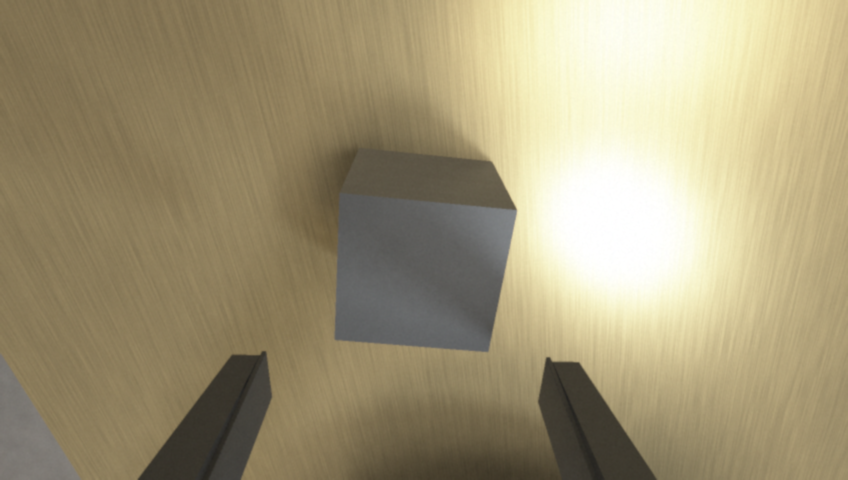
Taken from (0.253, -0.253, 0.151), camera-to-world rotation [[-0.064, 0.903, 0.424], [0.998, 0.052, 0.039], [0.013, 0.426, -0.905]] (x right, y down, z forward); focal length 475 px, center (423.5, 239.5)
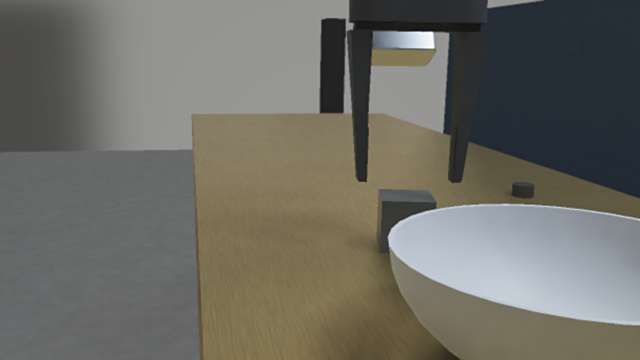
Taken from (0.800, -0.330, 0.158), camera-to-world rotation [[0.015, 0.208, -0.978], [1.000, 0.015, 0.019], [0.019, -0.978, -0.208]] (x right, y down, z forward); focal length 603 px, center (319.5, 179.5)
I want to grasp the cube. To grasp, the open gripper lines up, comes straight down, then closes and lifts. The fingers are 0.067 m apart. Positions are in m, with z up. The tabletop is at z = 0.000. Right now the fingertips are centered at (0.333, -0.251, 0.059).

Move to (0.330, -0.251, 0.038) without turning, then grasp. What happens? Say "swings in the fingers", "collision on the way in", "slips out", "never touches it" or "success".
success

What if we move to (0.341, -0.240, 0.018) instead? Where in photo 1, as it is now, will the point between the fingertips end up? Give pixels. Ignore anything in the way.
(441, 311)

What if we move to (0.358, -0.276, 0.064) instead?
(306, 460)
